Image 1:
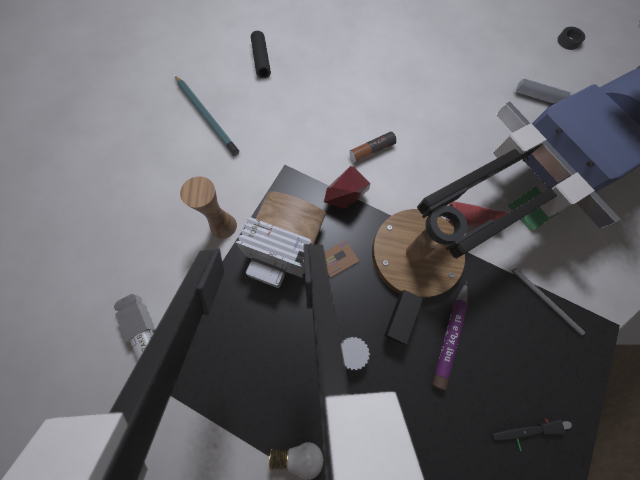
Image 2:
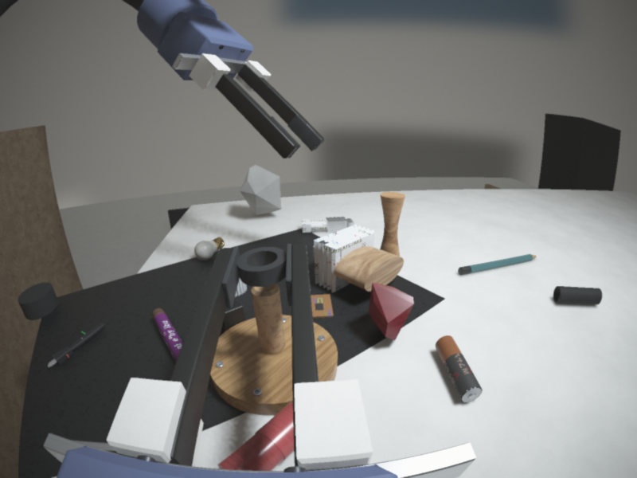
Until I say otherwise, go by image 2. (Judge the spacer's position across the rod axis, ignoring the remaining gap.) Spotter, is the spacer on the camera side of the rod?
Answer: Yes
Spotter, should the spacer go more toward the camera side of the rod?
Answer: No
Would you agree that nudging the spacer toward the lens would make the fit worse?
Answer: Yes
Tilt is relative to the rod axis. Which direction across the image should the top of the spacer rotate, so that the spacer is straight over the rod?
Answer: Right
